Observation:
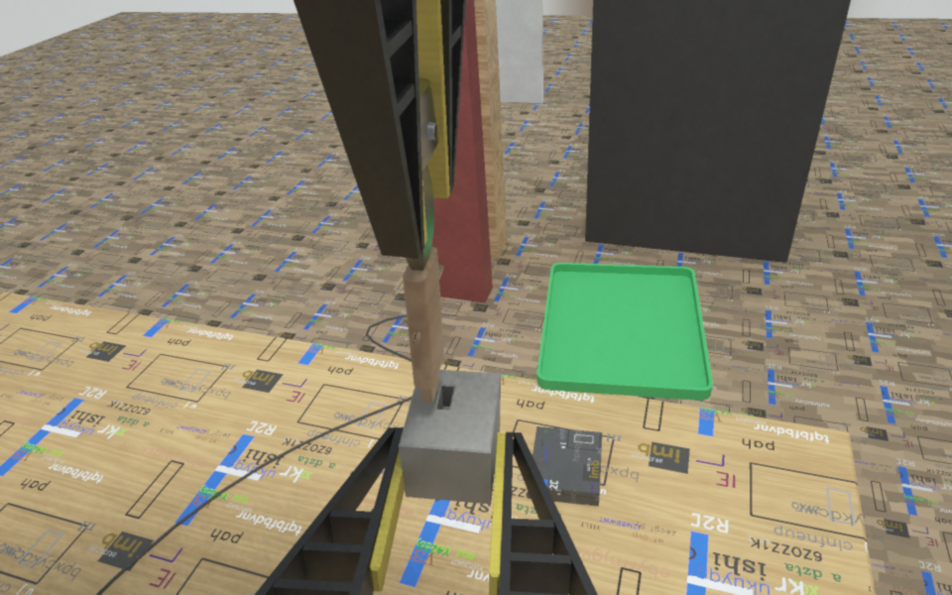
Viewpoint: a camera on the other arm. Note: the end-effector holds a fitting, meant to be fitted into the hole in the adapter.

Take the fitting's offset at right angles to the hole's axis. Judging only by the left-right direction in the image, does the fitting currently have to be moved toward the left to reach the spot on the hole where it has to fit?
No
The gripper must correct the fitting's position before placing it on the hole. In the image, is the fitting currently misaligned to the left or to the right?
To the left
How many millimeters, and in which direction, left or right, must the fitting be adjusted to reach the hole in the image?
2.8 mm, right
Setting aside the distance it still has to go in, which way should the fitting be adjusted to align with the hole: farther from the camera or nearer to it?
Farther
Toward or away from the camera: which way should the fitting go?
Away from the camera
